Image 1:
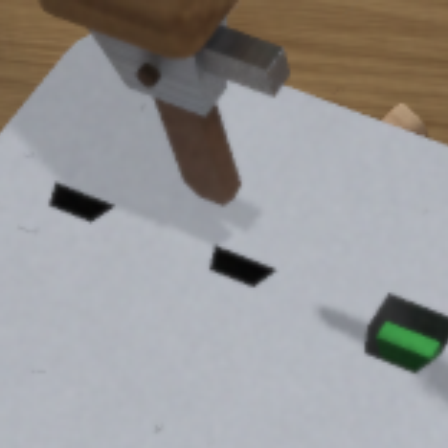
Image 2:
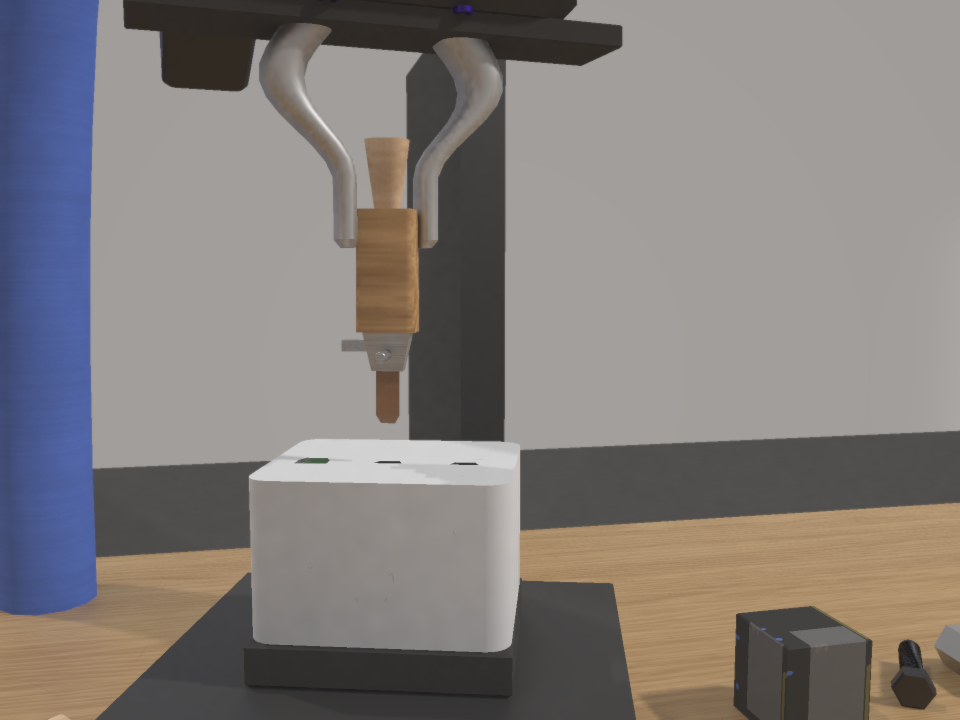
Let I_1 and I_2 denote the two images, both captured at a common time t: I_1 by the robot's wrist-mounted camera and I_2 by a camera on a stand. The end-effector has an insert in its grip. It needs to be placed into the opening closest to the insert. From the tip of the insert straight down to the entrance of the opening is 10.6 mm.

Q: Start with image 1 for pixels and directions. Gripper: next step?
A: It's lined up and straight, so guide it straight in.
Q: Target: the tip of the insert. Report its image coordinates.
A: (214, 197)
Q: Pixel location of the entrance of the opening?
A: (238, 267)
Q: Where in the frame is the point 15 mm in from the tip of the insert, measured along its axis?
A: (174, 78)
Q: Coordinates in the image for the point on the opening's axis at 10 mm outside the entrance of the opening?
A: (216, 201)
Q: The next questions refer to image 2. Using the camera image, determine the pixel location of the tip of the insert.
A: (388, 422)
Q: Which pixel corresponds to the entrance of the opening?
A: (388, 462)
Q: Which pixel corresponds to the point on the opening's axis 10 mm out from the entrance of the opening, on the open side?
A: (388, 425)
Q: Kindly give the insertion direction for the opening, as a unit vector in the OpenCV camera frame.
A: [0.00, 0.99, 0.10]
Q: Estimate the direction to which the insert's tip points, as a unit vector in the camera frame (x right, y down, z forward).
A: [0.00, 0.99, 0.10]
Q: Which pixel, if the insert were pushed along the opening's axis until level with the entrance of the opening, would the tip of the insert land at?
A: (388, 462)
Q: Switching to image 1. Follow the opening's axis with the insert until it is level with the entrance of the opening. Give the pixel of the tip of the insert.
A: (238, 267)
